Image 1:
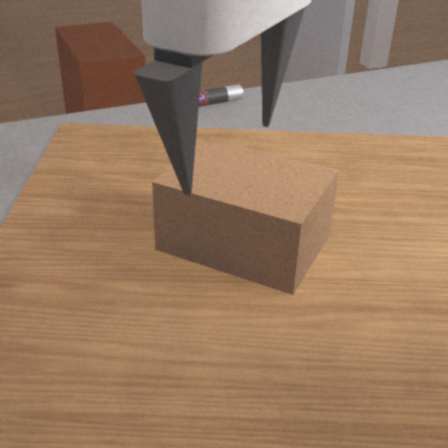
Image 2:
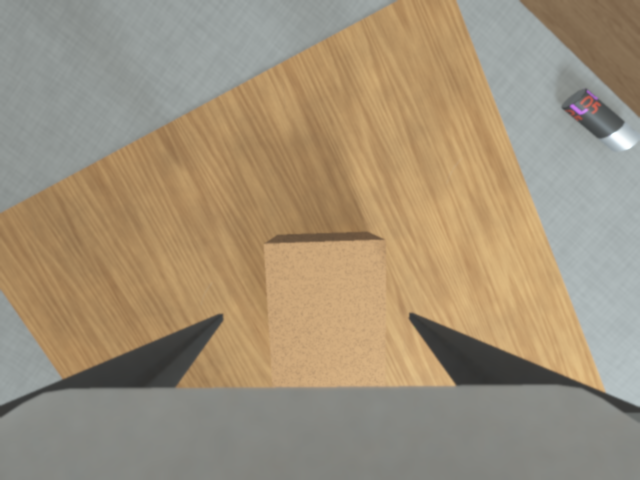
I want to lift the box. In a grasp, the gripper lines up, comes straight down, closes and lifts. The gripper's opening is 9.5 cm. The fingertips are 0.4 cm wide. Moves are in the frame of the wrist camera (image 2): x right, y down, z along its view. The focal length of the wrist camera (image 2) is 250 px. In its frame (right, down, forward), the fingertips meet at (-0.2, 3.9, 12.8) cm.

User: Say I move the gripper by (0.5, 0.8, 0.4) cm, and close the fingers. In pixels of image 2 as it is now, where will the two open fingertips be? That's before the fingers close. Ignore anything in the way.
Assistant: (235, 328) and (415, 328)

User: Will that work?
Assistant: No
